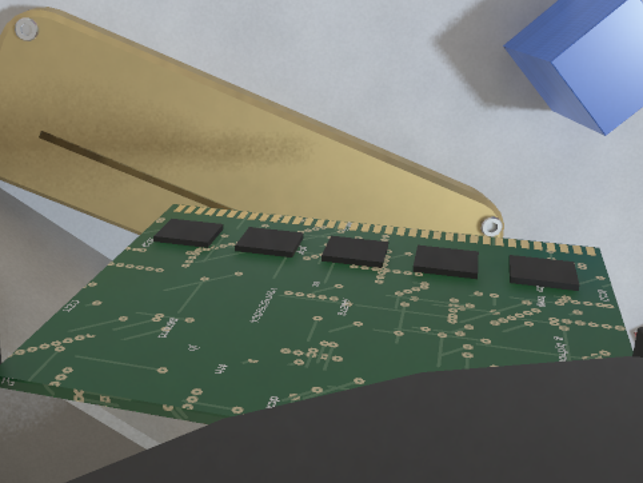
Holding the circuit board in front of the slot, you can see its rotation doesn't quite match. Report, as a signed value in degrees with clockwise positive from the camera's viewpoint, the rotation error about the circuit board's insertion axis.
-23 degrees
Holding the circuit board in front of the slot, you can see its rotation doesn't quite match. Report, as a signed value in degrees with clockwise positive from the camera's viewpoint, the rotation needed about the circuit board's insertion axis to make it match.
+23 degrees
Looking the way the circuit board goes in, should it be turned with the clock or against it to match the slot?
With it
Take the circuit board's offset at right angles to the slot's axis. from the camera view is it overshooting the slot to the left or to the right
to the right
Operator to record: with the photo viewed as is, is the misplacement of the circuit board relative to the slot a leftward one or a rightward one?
Rightward
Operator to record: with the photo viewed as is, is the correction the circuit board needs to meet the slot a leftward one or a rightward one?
Leftward
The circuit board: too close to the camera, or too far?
Too close
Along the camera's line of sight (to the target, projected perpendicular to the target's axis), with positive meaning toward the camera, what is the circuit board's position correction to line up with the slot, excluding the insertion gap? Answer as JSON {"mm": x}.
{"mm": -2}
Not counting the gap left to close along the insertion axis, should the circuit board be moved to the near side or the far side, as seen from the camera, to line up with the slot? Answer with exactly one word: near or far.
far
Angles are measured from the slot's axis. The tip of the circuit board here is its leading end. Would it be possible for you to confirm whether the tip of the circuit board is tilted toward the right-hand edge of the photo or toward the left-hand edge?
It is tilted toward the right-hand edge.
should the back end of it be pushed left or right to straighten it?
right
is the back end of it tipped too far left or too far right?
left
